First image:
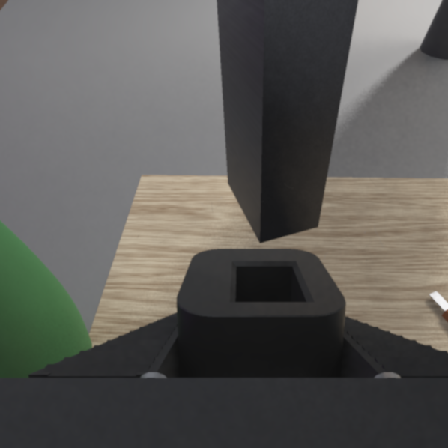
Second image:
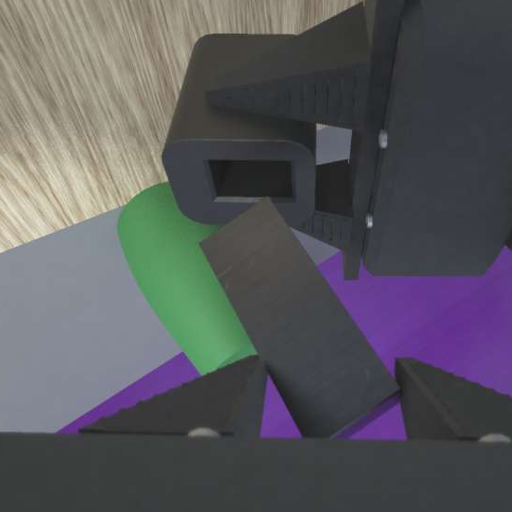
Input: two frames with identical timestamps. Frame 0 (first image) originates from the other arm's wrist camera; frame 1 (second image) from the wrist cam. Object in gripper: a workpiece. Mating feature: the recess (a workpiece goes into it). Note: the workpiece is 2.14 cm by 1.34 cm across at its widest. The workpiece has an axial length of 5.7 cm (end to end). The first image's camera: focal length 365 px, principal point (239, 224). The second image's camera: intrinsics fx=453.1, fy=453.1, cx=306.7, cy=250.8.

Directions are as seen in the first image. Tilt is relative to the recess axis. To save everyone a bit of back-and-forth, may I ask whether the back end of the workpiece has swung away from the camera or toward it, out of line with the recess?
Toward
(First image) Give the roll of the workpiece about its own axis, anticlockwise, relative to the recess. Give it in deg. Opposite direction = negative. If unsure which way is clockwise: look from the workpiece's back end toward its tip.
19
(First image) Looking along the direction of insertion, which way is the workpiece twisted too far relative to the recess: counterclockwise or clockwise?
counterclockwise
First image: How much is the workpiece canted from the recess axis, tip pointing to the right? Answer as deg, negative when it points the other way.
-1
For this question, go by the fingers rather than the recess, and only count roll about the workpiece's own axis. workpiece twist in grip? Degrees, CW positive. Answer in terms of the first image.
-18°
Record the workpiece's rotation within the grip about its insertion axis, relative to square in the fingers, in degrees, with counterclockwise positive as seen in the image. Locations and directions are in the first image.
+18°
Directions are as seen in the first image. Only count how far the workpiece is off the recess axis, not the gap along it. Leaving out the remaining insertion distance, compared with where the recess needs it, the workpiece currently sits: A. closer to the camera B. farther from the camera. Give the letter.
B
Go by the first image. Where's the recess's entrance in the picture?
(267, 278)
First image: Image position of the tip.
(269, 204)
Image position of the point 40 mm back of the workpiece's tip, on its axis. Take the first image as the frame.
(278, 9)
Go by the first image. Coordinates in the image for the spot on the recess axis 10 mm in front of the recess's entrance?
(268, 238)
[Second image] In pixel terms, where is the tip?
(242, 230)
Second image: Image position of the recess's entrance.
(251, 182)
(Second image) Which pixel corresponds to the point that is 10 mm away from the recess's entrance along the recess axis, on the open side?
(248, 208)
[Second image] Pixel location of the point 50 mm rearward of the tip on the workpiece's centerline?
(343, 393)
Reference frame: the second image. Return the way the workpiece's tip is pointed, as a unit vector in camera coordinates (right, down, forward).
[-0.50, -0.72, 0.48]
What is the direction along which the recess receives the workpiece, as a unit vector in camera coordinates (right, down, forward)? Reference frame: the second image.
[0.02, -0.82, 0.58]
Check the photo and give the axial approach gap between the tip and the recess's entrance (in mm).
17.8 mm
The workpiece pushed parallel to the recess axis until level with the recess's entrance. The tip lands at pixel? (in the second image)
(249, 181)
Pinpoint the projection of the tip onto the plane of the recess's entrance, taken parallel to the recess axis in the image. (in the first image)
(268, 277)
